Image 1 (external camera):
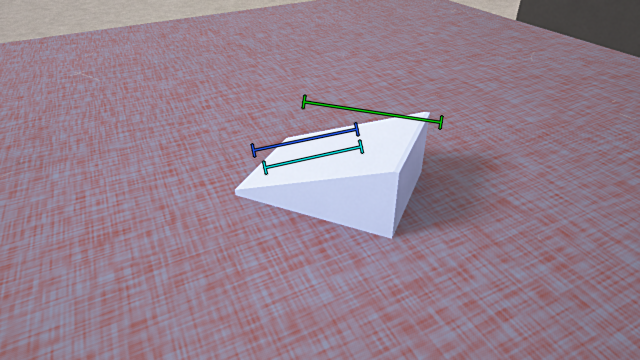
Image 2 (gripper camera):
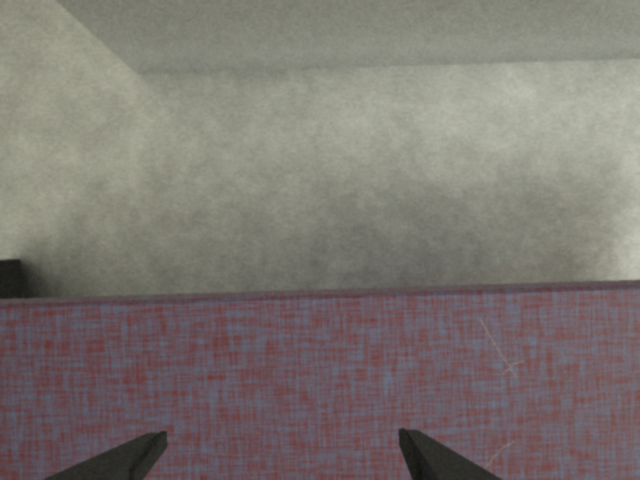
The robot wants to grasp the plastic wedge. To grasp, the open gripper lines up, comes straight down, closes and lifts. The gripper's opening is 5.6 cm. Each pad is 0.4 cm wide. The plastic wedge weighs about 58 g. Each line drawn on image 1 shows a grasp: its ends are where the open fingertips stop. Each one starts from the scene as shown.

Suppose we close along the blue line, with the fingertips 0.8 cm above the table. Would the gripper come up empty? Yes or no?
Yes

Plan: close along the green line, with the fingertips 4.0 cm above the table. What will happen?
The fingers miss it, and close on air.
